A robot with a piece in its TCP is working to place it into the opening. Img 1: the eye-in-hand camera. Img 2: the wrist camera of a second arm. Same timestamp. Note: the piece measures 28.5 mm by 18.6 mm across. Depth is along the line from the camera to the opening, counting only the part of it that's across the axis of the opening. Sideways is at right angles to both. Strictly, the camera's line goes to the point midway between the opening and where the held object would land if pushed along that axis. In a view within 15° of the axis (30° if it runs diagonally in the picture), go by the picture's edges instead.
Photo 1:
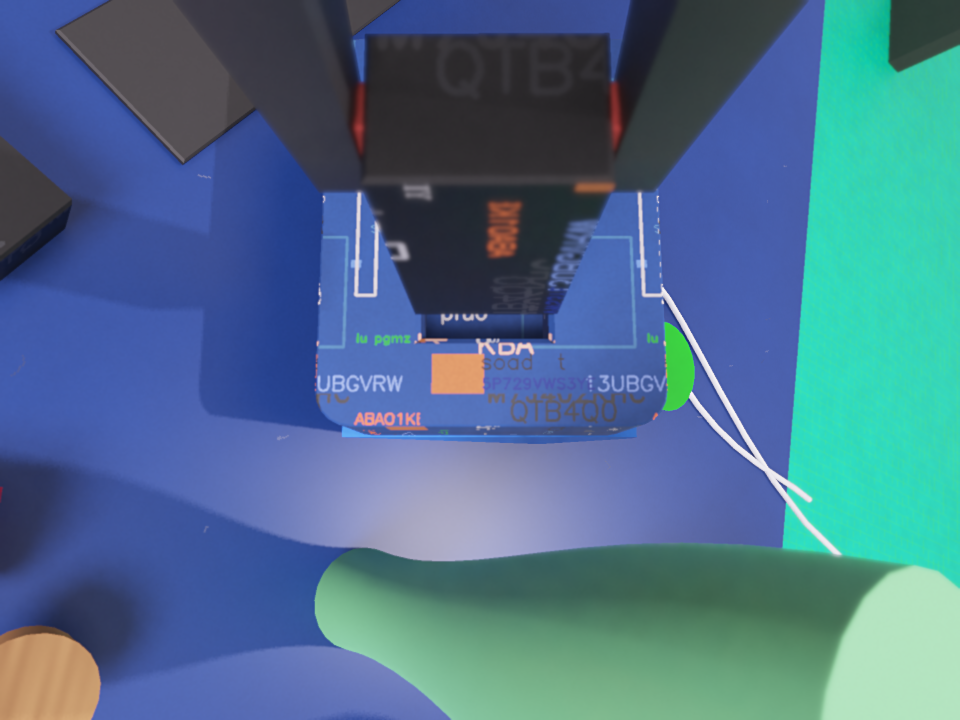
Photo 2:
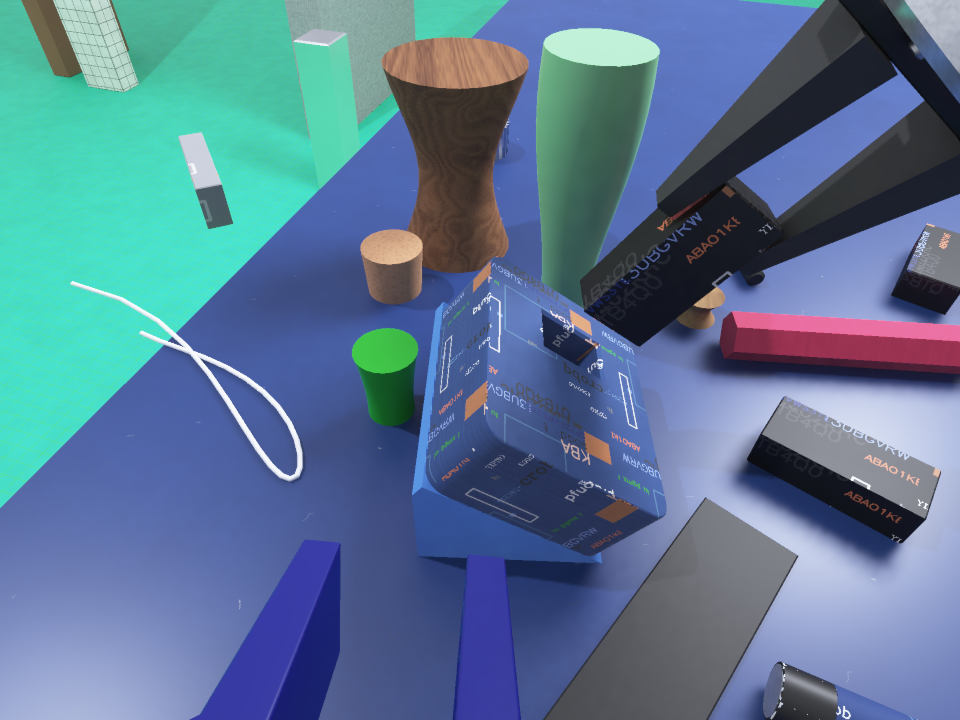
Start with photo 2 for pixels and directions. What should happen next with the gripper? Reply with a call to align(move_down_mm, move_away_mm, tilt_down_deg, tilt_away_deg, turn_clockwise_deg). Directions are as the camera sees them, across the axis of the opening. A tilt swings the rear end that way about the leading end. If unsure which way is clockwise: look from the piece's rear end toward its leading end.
align(0.1, 0.1, 0, 0, 0)
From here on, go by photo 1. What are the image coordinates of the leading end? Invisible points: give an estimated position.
(486, 270)
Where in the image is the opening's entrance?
(484, 296)
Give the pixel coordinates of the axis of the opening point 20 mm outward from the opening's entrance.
(485, 270)
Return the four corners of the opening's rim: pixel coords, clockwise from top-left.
(421, 255), (548, 255), (549, 337), (420, 337)
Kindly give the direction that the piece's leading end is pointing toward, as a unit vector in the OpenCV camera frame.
[0.01, 0.17, 0.99]
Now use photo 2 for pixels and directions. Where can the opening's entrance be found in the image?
(573, 345)
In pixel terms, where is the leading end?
(608, 314)
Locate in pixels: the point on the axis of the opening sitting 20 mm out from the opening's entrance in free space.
(608, 314)
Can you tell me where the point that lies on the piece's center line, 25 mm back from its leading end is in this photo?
(658, 272)
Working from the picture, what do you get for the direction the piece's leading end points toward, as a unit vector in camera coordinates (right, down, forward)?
[-0.59, 0.57, 0.57]
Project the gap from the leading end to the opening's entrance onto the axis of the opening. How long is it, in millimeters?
20 mm
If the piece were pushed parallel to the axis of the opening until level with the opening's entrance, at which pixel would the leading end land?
(573, 344)
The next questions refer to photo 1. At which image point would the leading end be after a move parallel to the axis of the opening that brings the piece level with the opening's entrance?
(485, 296)
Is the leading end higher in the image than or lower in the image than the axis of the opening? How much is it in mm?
0 mm
